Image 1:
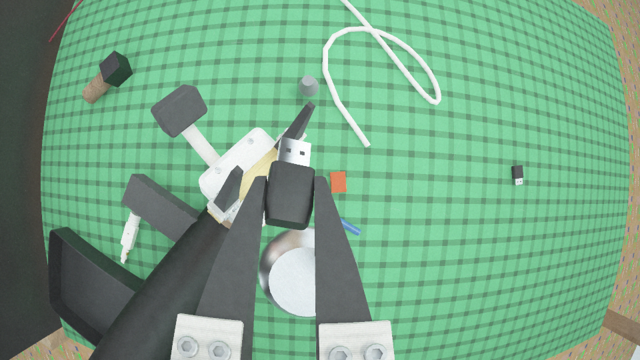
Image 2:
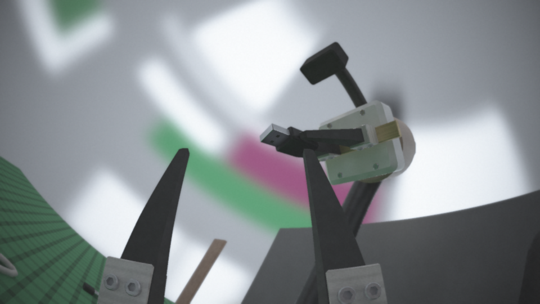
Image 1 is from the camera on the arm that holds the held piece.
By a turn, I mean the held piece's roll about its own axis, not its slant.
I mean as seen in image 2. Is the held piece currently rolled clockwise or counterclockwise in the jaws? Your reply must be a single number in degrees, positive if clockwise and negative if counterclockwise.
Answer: -16.8
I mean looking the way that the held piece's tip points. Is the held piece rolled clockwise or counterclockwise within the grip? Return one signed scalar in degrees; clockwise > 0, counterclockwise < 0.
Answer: 16.8
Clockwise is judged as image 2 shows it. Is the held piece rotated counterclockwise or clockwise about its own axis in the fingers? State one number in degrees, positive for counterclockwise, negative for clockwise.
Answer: 16.8
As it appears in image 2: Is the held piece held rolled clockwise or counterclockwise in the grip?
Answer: Counterclockwise
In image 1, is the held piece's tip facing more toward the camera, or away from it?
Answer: Away
